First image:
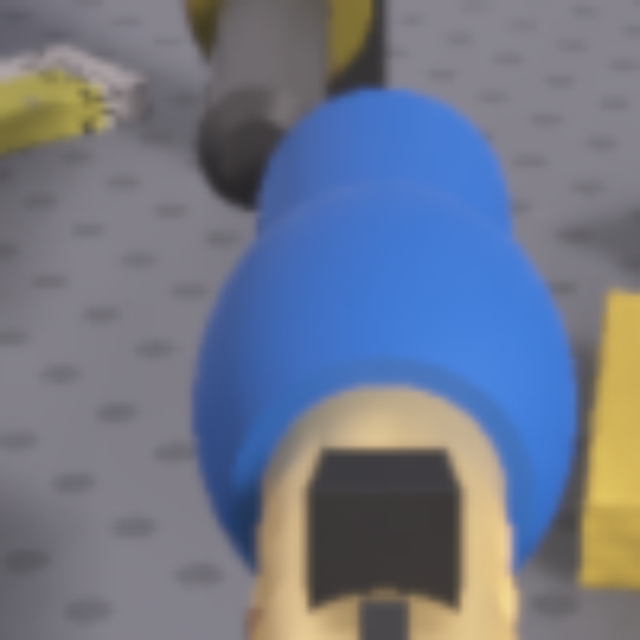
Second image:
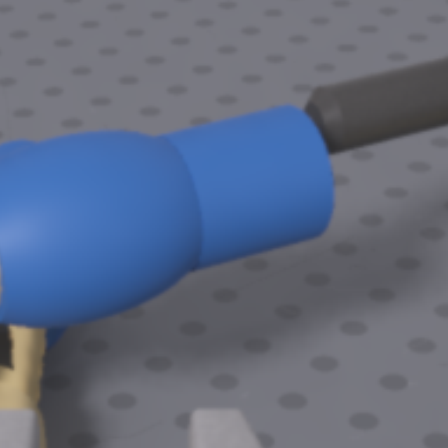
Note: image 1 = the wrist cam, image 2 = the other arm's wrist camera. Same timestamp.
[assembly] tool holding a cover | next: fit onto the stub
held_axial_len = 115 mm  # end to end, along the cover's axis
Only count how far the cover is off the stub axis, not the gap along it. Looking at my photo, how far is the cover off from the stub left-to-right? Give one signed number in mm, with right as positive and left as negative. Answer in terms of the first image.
+10 mm
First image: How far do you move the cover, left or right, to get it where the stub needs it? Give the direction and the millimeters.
10 mm left
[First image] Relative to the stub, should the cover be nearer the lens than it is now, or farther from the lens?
Nearer
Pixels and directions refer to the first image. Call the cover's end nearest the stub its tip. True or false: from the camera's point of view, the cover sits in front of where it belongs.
False
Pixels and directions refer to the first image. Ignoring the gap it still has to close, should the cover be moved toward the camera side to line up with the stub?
Yes
